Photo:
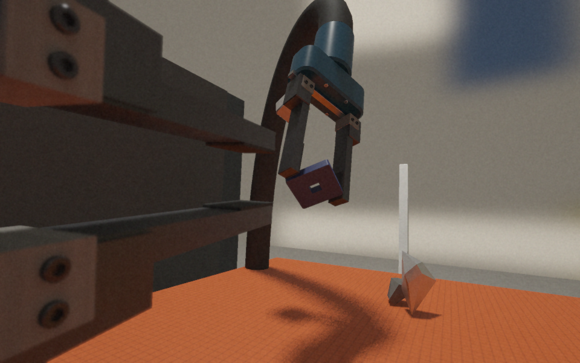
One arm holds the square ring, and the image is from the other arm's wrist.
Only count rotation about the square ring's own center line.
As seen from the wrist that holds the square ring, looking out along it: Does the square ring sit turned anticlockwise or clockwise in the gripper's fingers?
anticlockwise
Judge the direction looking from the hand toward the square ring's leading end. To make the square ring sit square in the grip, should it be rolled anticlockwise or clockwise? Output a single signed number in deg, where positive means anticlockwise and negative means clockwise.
-25
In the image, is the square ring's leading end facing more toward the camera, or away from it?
toward
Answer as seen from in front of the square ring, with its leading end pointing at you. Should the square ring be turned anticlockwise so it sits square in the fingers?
yes
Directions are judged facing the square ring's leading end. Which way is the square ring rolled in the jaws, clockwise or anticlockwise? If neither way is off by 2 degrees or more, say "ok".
clockwise
